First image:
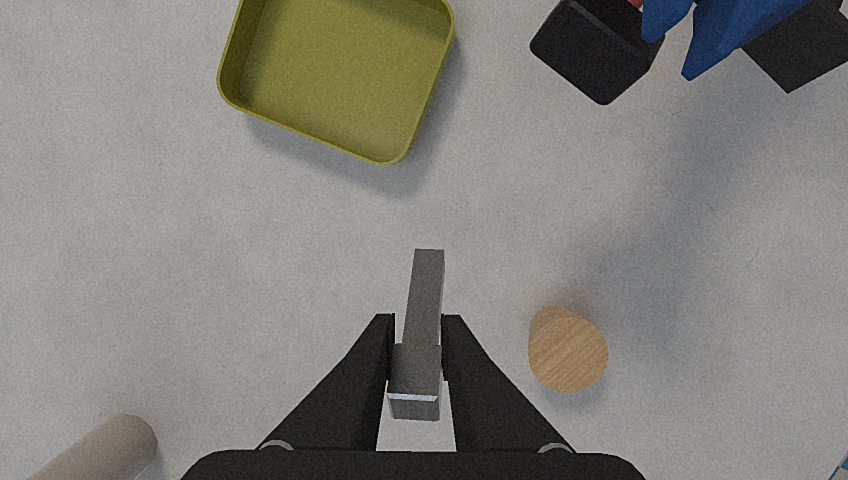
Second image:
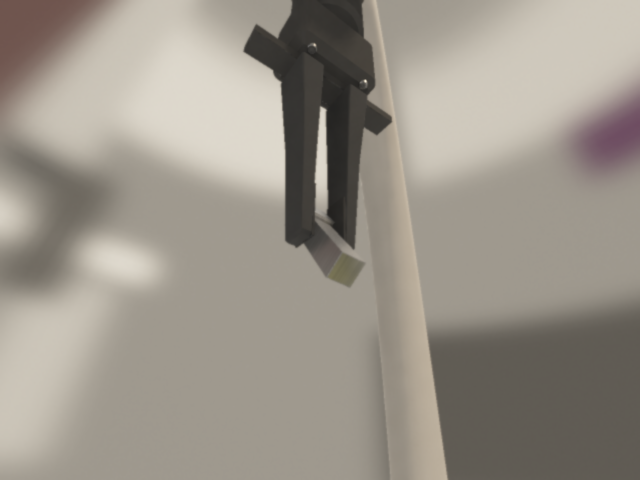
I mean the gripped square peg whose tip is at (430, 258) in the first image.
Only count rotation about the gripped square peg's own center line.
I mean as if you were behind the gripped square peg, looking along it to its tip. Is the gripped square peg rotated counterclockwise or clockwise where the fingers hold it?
counterclockwise

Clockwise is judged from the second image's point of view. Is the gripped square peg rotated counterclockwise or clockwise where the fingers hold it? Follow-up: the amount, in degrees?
4 deg clockwise
